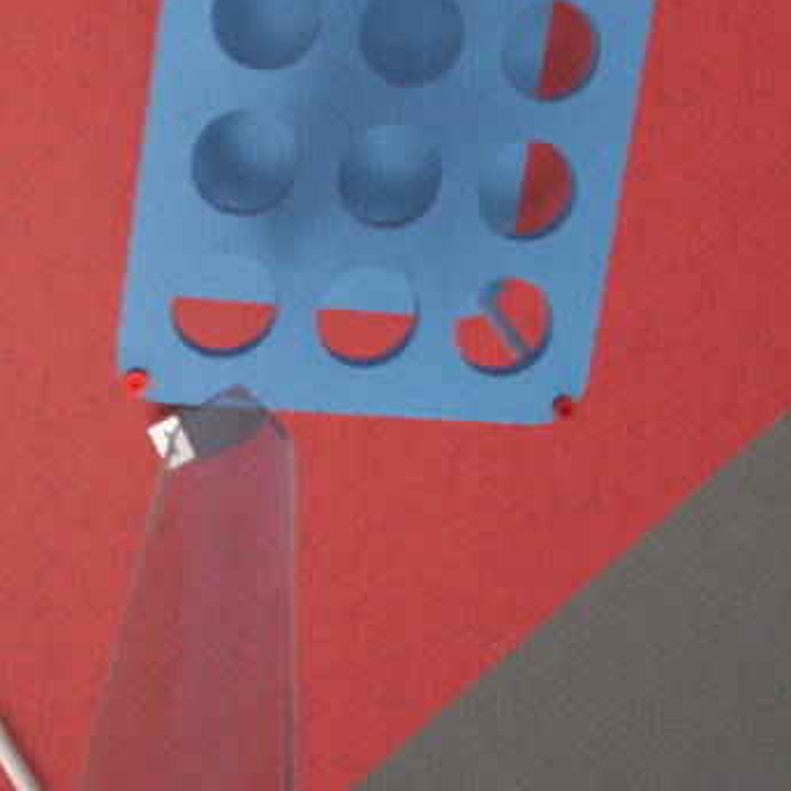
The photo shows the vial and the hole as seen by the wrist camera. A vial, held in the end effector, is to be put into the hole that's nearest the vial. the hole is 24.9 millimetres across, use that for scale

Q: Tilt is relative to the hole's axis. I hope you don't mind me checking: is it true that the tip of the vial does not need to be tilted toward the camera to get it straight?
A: No
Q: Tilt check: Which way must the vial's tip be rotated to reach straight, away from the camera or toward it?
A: The tip must be rotated 5.5° toward the camera.
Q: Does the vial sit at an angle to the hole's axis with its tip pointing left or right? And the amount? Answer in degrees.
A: right, 7.8 deg
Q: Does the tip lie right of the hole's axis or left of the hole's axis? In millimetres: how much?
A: right, 0.3 mm
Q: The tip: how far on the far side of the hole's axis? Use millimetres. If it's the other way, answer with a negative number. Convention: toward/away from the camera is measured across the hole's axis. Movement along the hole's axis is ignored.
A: 3.5
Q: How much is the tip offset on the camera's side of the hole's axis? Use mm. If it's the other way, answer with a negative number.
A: -3.5
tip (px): [237, 398]
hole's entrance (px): [225, 306]
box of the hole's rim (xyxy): [170, 254, 278, 358]
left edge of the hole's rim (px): [170, 316]
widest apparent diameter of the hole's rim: 110 px
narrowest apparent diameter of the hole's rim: 102 px
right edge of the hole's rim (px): [278, 297]
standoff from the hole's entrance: 28.5 mm
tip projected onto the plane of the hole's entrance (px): [228, 321]
